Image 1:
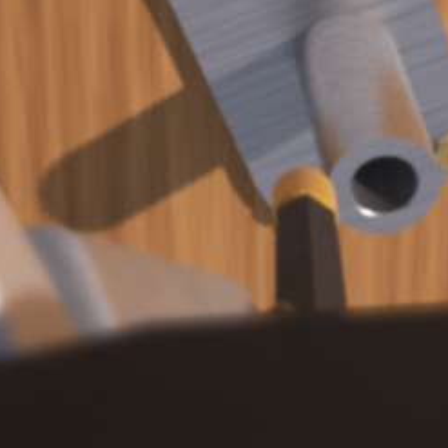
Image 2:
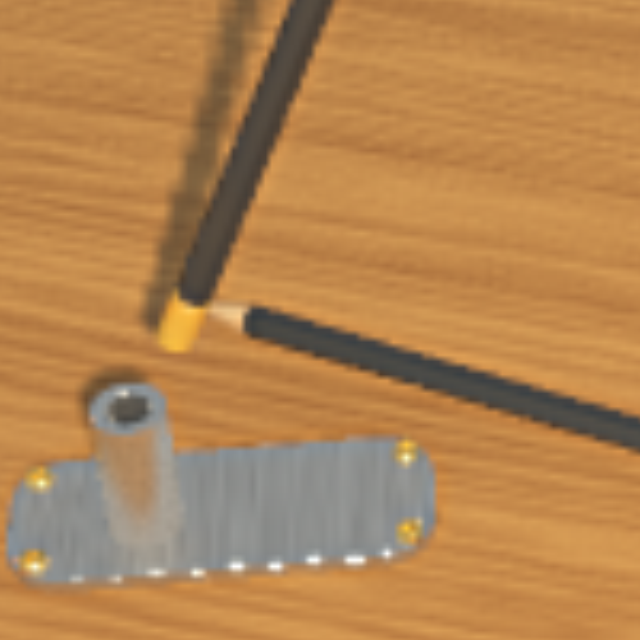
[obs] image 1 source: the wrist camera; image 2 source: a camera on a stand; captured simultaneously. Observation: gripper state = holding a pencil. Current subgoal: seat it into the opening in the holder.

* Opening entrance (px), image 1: (384, 186)
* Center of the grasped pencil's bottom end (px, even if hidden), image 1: (303, 195)
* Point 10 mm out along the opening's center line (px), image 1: (399, 235)
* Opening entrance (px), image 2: (128, 408)
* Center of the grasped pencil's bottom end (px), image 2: (173, 342)
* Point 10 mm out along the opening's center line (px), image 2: (122, 369)
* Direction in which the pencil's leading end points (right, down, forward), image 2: [-0.42, 0.73, 0.54]
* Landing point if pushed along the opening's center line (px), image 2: (178, 374)
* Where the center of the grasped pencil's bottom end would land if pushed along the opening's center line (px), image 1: (294, 154)

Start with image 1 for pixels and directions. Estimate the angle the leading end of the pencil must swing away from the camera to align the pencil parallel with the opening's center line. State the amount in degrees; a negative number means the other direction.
-22.0

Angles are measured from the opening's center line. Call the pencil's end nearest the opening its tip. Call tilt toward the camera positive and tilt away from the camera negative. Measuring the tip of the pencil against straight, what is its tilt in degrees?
-22.0°

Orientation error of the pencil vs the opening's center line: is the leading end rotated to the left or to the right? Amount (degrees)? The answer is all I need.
1.5 degrees right

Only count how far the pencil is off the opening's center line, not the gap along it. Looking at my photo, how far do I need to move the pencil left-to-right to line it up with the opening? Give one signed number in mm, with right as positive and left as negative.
+9.9 mm

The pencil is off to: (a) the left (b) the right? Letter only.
a

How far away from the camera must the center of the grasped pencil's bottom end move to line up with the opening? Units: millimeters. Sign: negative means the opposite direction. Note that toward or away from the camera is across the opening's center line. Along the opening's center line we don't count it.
+7.9

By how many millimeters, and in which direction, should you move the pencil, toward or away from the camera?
7.9 mm away from the camera
